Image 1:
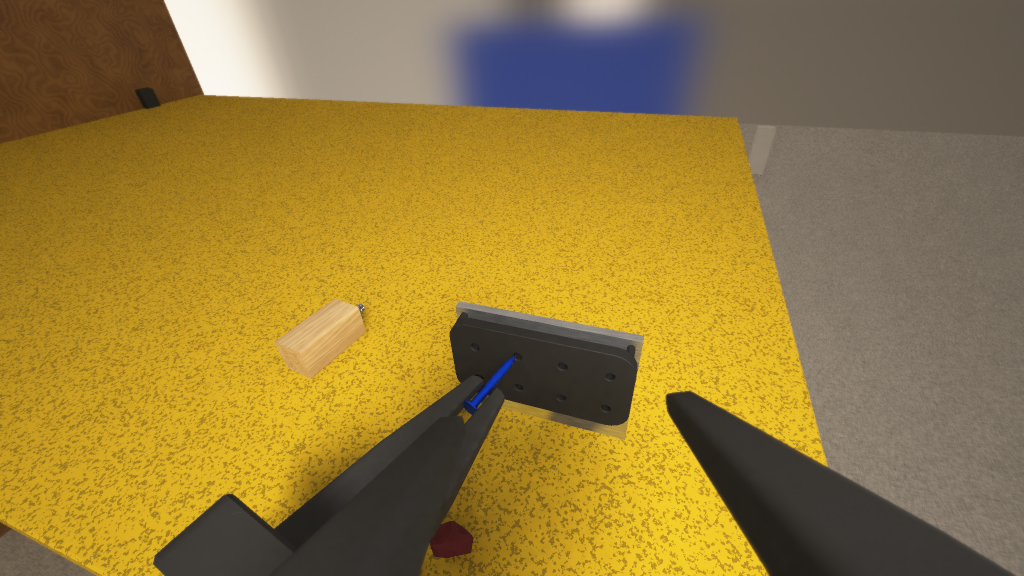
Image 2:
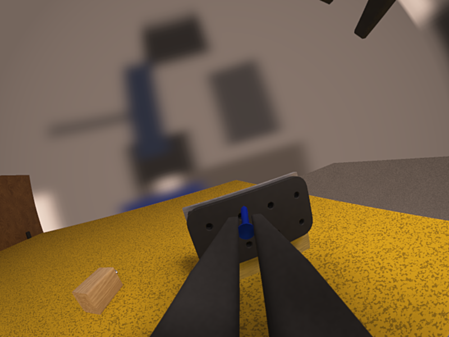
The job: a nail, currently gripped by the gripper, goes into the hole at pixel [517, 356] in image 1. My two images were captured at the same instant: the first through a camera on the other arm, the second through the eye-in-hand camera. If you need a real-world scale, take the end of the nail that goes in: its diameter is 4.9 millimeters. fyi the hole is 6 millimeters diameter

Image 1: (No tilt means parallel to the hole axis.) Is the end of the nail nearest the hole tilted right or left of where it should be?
right
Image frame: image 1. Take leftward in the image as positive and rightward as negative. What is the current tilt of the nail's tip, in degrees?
-13°
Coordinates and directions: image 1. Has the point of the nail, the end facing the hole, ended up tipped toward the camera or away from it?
Toward the camera
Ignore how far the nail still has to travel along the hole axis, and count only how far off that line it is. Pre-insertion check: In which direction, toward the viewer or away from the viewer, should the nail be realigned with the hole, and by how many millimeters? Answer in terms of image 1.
Away from the viewer, 11.3 mm
